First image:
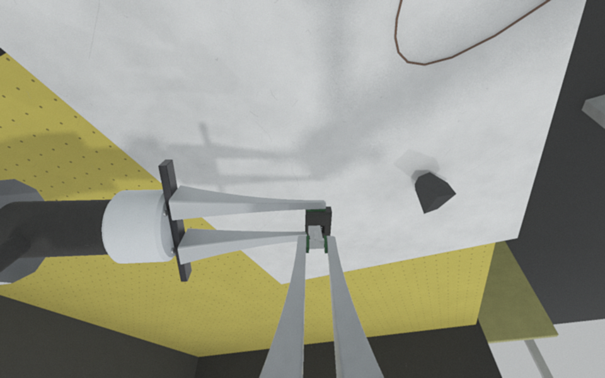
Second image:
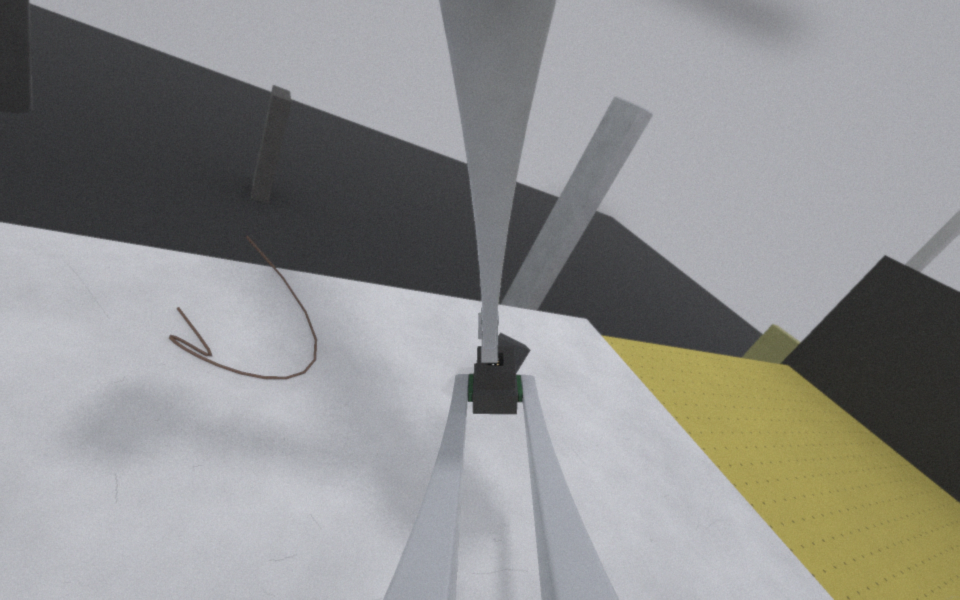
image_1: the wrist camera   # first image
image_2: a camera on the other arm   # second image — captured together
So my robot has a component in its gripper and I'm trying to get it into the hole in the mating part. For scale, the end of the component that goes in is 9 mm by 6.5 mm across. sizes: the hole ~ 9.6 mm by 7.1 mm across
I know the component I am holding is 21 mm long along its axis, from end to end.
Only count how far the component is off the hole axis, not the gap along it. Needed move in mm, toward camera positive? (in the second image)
-4 mm
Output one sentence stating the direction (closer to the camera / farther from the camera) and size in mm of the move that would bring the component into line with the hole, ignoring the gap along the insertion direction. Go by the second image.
Move it 4 mm farther from the camera.
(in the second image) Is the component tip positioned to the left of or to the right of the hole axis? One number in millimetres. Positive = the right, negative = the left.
-3
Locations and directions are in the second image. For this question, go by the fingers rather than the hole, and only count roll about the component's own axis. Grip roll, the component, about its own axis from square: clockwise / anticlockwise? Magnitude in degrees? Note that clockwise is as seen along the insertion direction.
0 degrees
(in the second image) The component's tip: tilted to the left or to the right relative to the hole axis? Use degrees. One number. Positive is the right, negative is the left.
0
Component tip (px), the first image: (314, 229)
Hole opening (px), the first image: (319, 229)
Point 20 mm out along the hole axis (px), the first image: (320, 244)
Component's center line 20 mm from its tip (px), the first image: (316, 244)
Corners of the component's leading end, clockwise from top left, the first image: (308, 225), (320, 225), (319, 232), (308, 232)
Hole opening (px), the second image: (495, 358)
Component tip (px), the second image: (489, 357)
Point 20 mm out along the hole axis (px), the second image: (496, 320)
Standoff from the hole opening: 4 mm
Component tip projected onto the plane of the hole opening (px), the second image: (489, 364)
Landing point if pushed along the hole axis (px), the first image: (314, 226)
